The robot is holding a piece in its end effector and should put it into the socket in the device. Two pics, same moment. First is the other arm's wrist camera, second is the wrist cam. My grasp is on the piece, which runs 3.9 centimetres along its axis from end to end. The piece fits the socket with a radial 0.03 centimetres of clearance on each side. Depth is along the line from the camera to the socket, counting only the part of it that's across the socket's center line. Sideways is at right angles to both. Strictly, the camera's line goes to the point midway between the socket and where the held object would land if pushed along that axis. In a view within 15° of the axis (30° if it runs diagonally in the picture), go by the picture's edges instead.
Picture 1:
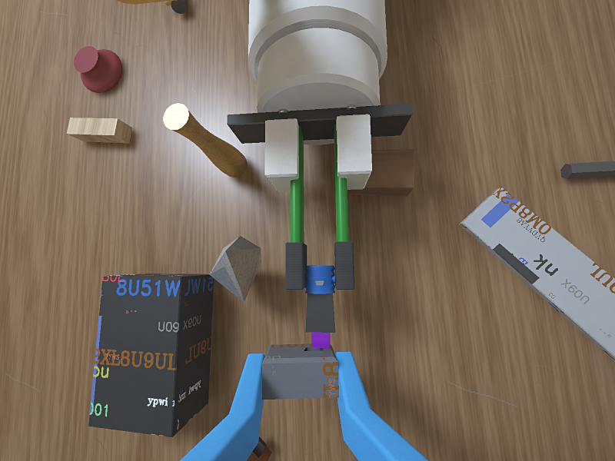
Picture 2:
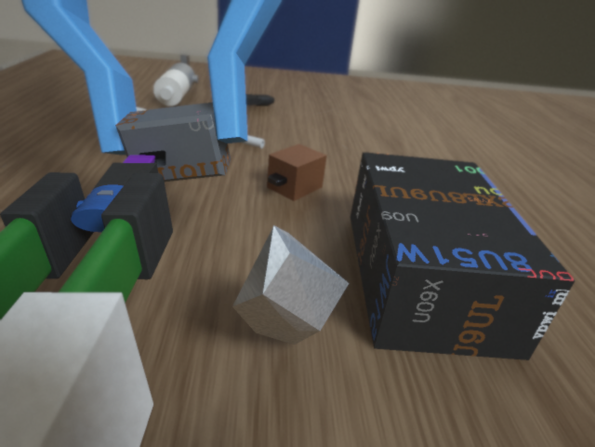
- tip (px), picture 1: (320, 346)
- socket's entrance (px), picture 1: (313, 348)
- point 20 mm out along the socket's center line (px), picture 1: (313, 306)
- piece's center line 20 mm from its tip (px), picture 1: (320, 303)
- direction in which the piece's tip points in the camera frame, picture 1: [0.01, 0.99, -0.12]
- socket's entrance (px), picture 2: (154, 159)
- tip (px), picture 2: (143, 161)
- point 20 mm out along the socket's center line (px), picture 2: (134, 185)
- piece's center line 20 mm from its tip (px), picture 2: (122, 188)
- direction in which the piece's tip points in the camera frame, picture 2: [0.00, -0.53, 0.85]
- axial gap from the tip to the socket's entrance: 1 mm
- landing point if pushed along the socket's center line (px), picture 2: (144, 160)
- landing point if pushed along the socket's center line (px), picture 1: (321, 348)
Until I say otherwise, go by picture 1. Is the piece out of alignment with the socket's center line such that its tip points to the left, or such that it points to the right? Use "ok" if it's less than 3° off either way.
ok
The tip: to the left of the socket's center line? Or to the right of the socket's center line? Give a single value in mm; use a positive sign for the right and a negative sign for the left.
4
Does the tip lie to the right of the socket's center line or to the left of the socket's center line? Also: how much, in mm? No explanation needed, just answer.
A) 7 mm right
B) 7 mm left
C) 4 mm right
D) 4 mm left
C
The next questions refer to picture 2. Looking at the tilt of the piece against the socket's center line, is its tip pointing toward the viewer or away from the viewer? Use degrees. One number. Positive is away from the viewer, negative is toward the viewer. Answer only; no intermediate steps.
0.0
